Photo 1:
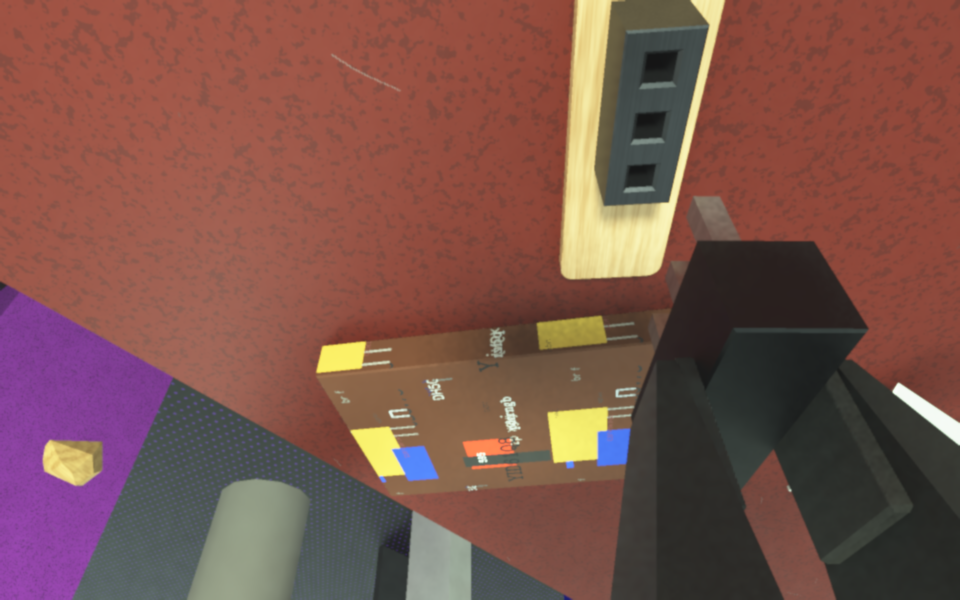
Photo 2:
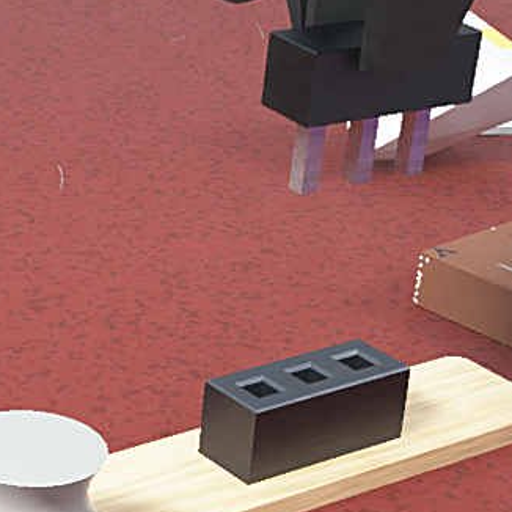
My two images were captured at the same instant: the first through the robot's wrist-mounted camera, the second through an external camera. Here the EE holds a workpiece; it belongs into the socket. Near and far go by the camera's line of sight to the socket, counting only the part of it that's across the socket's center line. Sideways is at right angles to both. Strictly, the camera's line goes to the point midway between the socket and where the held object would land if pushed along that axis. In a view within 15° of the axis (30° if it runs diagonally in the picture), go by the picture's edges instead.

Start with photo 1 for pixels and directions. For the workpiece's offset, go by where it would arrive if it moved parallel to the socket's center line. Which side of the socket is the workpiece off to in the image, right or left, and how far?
Left, 4.4 mm
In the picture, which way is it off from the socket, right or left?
left
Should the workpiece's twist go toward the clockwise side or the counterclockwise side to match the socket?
counterclockwise
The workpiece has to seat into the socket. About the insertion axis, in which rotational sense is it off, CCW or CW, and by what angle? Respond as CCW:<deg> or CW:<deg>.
CW:4
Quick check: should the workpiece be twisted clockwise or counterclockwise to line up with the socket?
counterclockwise
